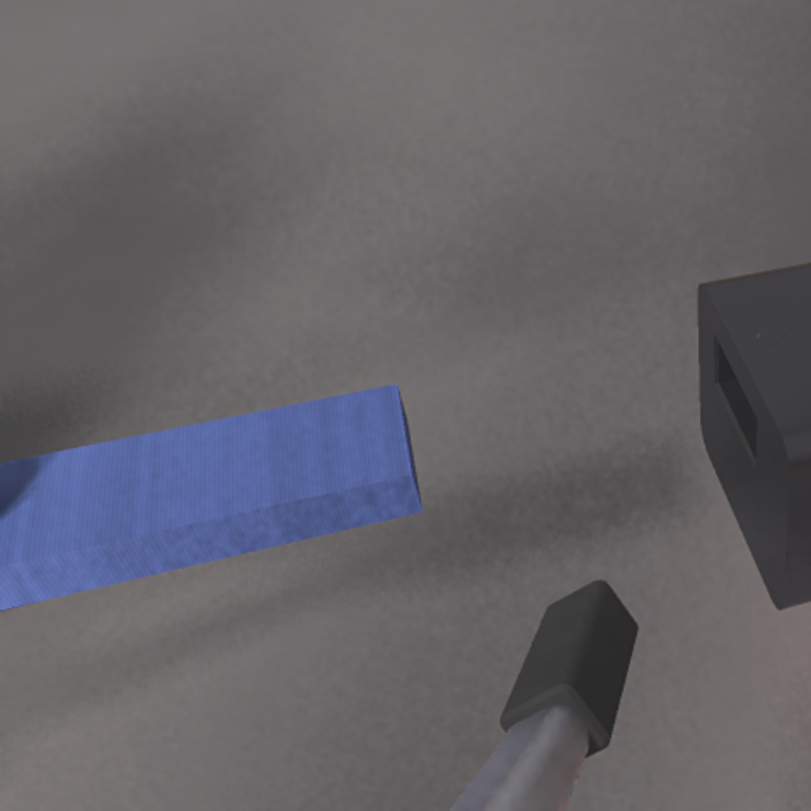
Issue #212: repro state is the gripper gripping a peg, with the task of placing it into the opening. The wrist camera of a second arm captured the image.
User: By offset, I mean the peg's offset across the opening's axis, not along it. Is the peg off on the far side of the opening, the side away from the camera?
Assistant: No

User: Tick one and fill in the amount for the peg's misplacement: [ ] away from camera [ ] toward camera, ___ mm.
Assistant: Toward camera, 11.7 mm

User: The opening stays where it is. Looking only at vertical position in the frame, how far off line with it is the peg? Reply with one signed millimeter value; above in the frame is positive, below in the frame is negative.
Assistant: +3.9 mm
